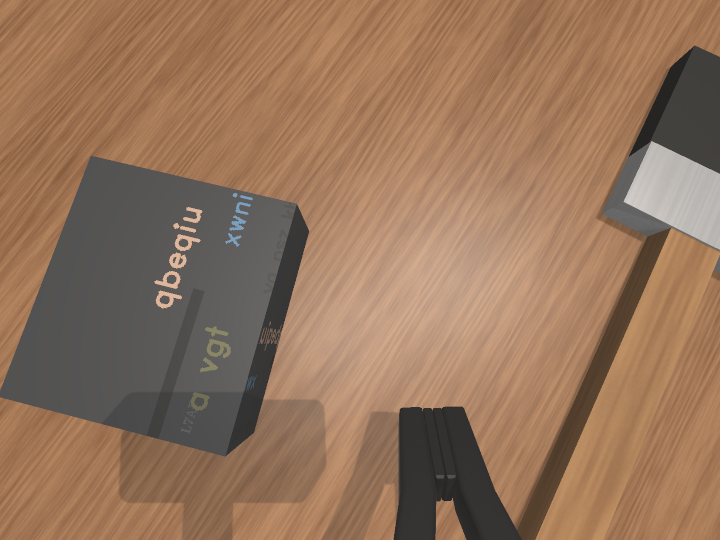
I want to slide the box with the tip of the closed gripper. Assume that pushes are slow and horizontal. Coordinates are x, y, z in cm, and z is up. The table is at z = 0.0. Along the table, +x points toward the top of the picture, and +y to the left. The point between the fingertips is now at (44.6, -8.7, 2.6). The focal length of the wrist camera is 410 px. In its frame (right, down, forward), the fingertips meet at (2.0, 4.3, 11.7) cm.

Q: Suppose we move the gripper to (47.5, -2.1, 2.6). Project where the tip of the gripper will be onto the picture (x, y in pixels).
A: (205, 317)

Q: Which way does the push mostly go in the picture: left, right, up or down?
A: left

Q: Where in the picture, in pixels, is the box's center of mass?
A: (176, 301)

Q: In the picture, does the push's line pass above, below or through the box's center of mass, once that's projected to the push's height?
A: Through it

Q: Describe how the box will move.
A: It slides along with almost no turn.
